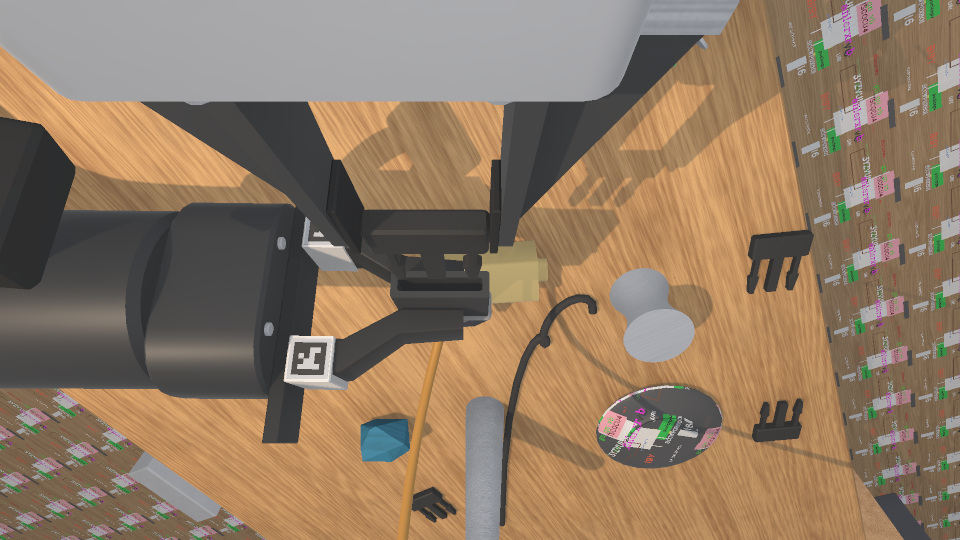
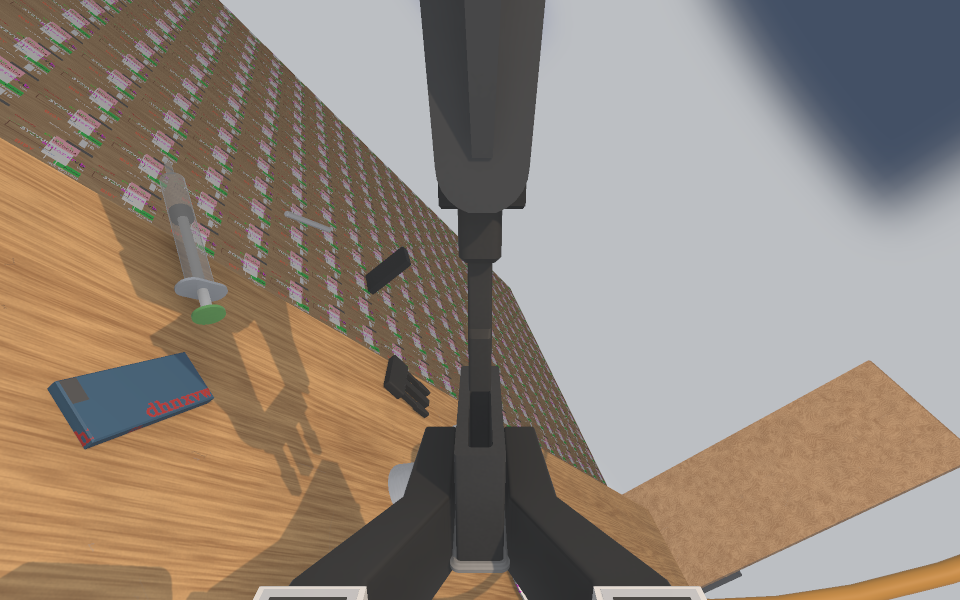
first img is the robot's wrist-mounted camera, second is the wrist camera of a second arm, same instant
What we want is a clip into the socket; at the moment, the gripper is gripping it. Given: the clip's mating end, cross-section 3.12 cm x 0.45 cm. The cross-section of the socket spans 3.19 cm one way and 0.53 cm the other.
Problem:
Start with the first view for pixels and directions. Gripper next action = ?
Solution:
It's lined up and straight, so push it straight in.
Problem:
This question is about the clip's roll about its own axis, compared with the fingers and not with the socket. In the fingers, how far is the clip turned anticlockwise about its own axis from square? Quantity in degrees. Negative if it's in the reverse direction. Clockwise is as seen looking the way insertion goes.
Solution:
0
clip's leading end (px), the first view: (437, 273)
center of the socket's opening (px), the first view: (439, 284)
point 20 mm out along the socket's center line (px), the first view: (435, 265)
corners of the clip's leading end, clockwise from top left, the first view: (397, 267), (477, 267), (477, 279), (397, 279)
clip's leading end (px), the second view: (480, 358)
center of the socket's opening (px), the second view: (479, 403)
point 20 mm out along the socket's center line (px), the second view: (480, 325)
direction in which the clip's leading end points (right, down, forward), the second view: [0.00, 0.94, 0.34]
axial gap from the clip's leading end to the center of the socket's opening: 11.9 mm
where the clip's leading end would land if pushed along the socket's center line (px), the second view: (480, 403)
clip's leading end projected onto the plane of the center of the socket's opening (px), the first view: (439, 284)
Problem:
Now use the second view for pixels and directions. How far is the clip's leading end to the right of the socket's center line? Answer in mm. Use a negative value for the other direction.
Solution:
0.0
